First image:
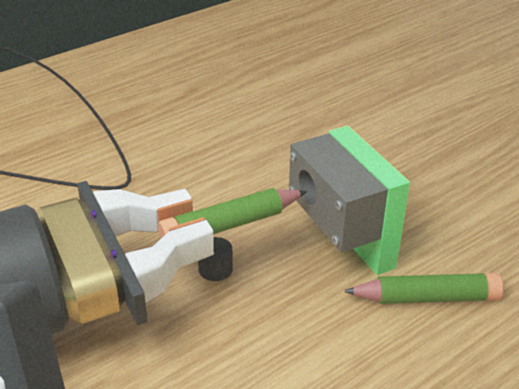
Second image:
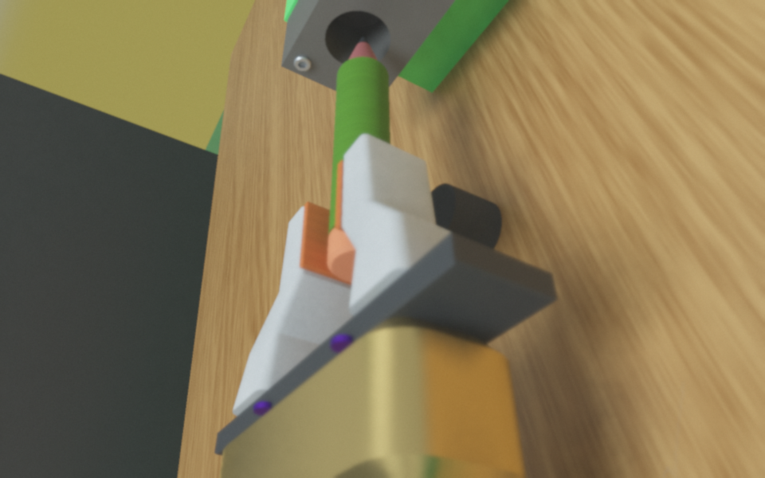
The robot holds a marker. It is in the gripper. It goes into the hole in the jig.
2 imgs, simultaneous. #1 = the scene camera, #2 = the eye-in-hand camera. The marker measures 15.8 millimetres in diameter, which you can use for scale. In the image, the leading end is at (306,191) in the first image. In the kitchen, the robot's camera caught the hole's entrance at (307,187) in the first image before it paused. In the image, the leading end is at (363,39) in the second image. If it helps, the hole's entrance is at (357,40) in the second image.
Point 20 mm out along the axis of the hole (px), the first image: (277,196)
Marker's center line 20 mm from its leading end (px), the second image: (362,78)
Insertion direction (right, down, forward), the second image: [-0.02, -0.80, 0.60]
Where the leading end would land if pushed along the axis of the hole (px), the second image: (363,34)
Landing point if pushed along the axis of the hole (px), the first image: (309,190)

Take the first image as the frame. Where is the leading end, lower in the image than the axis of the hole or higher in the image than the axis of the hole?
Lower

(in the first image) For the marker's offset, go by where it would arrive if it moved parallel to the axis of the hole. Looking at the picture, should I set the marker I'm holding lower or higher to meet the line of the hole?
higher

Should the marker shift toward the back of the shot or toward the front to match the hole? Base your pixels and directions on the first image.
Toward the back
